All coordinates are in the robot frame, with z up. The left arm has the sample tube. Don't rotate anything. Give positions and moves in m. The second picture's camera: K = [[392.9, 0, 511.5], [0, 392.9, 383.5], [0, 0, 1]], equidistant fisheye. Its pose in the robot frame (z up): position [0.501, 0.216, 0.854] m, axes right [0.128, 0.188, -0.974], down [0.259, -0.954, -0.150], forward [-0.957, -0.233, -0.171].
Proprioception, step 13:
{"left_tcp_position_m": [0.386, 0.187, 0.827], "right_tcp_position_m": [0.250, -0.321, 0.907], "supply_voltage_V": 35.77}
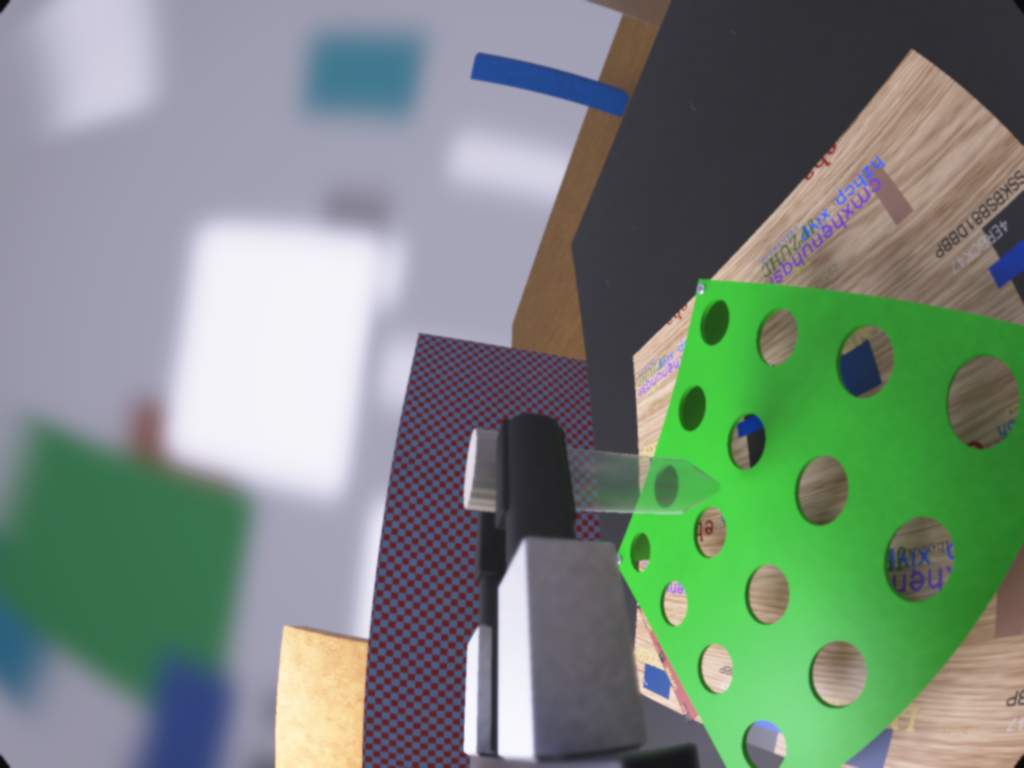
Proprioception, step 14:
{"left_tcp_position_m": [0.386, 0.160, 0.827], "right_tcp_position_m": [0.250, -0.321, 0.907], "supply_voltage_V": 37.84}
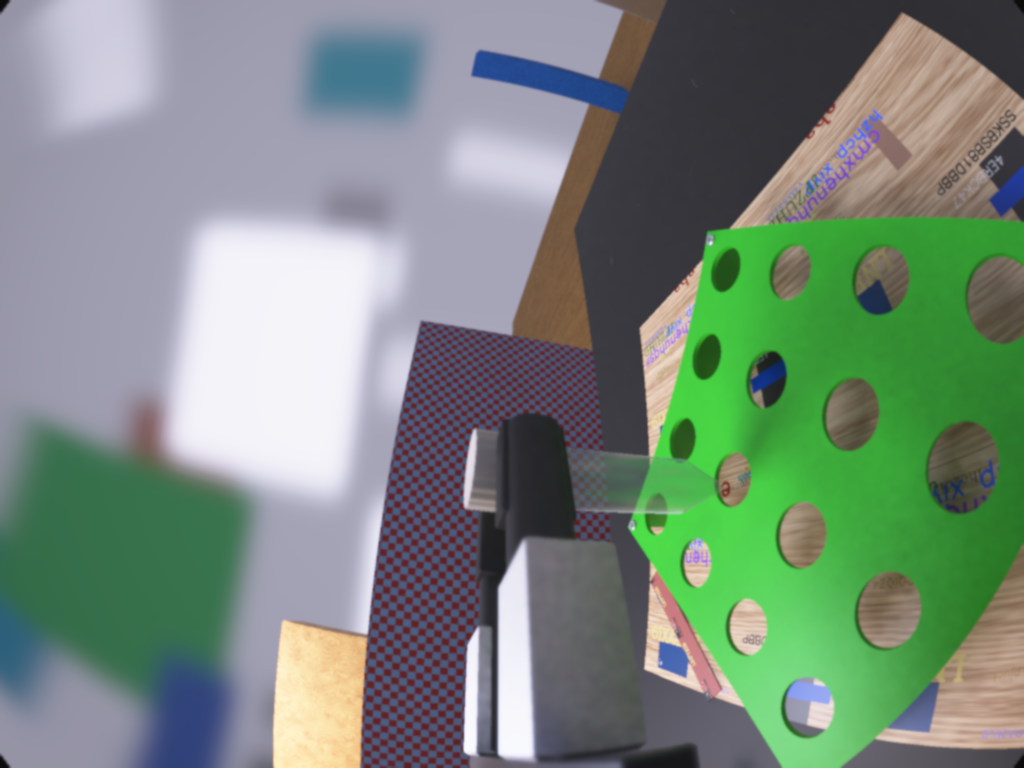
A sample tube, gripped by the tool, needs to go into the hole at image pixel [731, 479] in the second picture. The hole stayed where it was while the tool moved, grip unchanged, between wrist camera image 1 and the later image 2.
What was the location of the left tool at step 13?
[0.386, 0.187, 0.827]
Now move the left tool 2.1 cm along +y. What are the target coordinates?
[0.386, 0.181, 0.827]
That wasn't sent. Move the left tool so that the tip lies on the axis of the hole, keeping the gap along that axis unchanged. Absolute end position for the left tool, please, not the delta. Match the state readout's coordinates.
[0.382, 0.162, 0.827]
